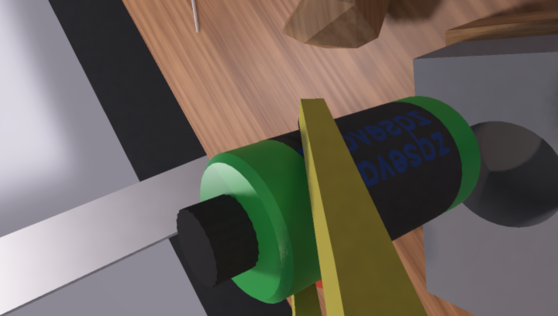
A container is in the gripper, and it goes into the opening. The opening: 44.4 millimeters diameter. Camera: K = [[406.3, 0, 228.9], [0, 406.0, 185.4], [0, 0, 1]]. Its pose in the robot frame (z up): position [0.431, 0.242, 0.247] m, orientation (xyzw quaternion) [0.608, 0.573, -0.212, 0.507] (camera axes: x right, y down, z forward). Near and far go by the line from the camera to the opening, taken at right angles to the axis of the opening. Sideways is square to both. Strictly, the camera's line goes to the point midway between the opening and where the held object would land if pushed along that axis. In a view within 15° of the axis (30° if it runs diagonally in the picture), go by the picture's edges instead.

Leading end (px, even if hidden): [422, 154]
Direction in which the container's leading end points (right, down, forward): [0.84, -0.29, 0.46]
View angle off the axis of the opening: 36.7 deg
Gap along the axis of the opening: 35 mm
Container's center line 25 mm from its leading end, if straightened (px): [372, 180]
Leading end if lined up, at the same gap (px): [442, 211]

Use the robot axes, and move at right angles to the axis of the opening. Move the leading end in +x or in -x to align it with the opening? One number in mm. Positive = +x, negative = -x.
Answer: 21

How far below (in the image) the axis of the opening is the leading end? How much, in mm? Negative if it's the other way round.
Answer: -20

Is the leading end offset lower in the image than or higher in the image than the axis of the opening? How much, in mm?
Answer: 20 mm higher

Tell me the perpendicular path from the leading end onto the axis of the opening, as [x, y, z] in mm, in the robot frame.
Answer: [21.1, 5.7, 0.0]

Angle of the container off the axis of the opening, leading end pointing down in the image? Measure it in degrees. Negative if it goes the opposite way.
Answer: 3.1

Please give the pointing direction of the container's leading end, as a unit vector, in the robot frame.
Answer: [0.09, -0.04, -0.99]

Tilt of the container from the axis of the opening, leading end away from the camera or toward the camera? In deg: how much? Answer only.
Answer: 5.0 deg away

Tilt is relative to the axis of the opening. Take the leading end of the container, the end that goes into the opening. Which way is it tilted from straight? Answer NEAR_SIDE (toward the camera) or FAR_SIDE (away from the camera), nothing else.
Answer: FAR_SIDE
